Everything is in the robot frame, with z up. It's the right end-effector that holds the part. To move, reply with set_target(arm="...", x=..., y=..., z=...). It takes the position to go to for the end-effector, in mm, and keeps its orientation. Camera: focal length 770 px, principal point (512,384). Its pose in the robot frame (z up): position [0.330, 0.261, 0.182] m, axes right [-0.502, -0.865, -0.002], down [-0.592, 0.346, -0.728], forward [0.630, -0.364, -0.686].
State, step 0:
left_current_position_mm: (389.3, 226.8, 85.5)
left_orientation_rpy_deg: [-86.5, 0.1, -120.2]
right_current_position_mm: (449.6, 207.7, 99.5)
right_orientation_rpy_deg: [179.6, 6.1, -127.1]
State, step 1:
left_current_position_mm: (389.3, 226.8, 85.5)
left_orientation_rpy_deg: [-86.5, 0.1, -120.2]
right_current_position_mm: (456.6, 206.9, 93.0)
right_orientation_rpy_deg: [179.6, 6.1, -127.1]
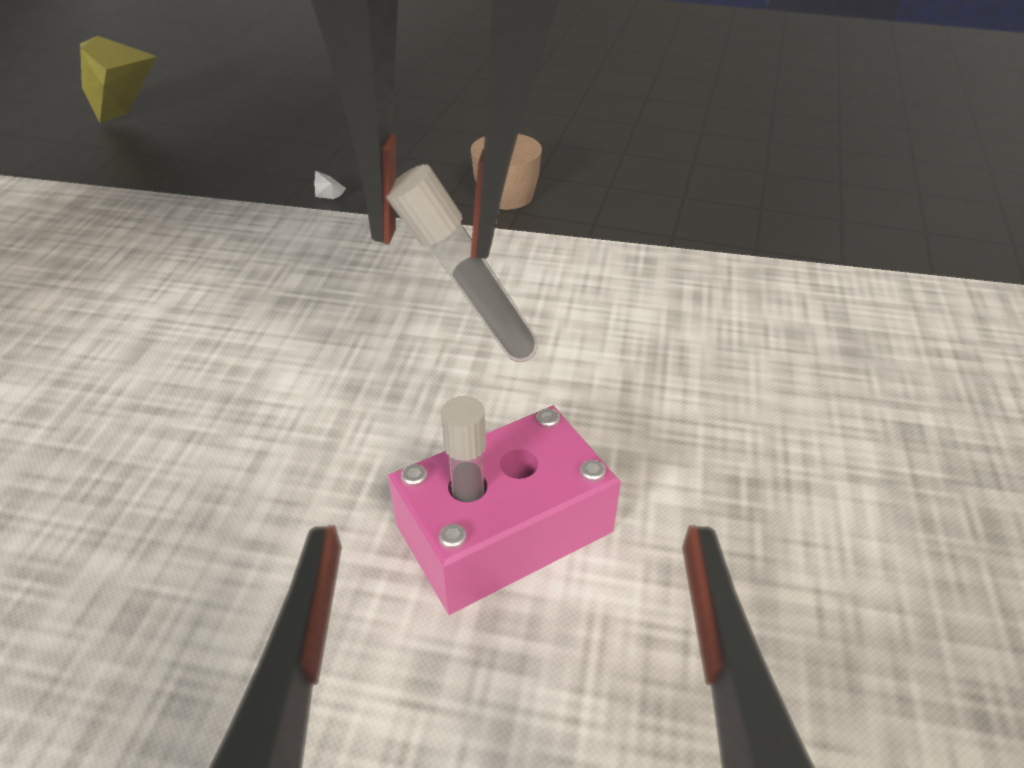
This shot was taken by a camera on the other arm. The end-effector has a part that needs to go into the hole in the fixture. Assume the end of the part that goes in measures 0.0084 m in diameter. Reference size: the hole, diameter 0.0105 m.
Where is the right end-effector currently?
(456.6, 206.9, 93.0)

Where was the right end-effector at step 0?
(449.6, 207.7, 99.5)

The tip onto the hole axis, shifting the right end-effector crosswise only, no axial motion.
set_target(arm="right", x=458.7, y=208.1, z=93.0)
